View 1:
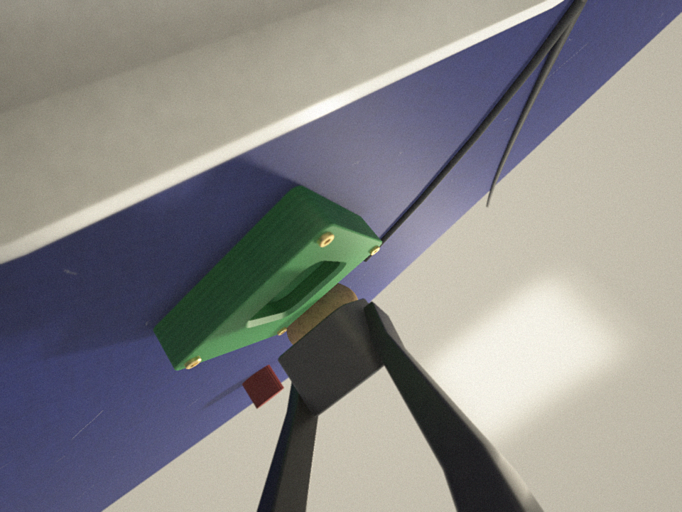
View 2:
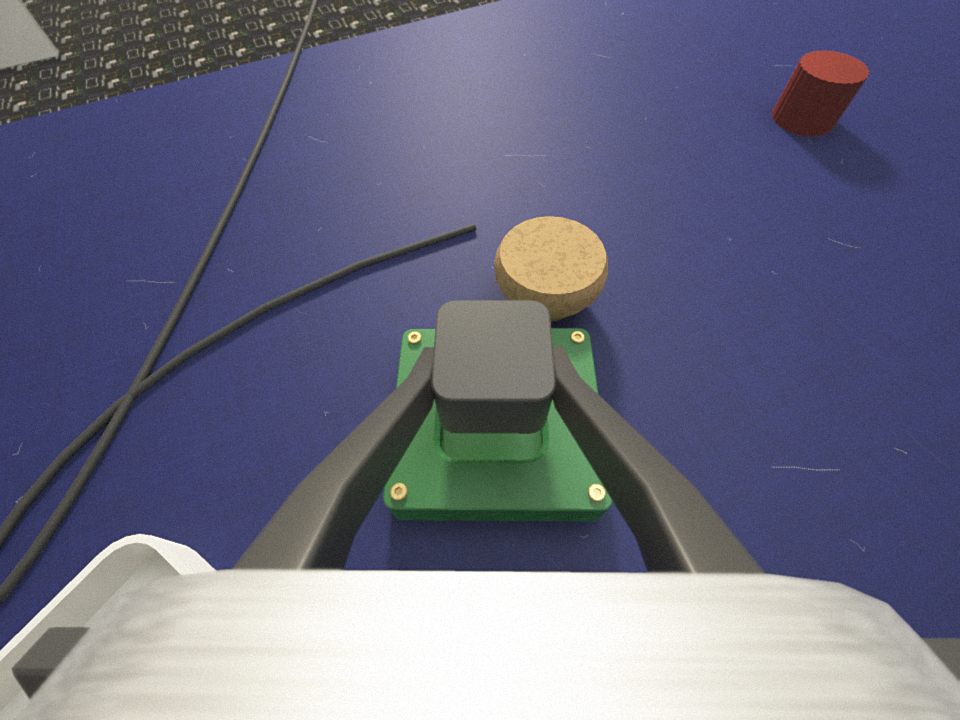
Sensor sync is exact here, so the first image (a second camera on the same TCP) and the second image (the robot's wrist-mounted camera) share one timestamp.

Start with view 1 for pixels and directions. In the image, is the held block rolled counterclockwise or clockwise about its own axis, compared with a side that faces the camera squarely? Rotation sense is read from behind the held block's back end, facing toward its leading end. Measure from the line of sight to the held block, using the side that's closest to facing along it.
counterclockwise

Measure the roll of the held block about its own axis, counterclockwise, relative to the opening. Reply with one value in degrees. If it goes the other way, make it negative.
0
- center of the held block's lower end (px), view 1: x=323, y=326
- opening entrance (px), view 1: x=300, y=293
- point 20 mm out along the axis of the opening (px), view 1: x=327, y=331
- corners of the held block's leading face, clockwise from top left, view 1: x=273, y=361, x=339, y=305, x=366, y=297, x=312, y=342
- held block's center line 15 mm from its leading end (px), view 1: x=345, y=357
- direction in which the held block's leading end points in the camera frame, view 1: [-0.60, -0.76, 0.26]
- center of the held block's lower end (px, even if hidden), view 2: x=492, y=385
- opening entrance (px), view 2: x=491, y=408
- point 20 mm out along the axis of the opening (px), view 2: x=491, y=383
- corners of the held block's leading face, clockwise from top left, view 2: x=445, y=343, x=539, y=343, x=546, y=432, x=439, y=432
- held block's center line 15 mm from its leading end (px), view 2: x=492, y=363
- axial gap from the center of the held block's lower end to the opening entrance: 17.2 mm
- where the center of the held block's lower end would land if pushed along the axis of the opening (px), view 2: x=492, y=406
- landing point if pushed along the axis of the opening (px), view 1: x=300, y=293

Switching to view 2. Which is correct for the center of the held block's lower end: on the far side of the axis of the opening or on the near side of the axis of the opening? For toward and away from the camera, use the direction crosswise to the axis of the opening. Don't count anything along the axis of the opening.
far side

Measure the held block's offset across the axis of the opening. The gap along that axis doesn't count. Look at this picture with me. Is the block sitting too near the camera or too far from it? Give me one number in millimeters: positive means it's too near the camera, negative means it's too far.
-0.8 mm
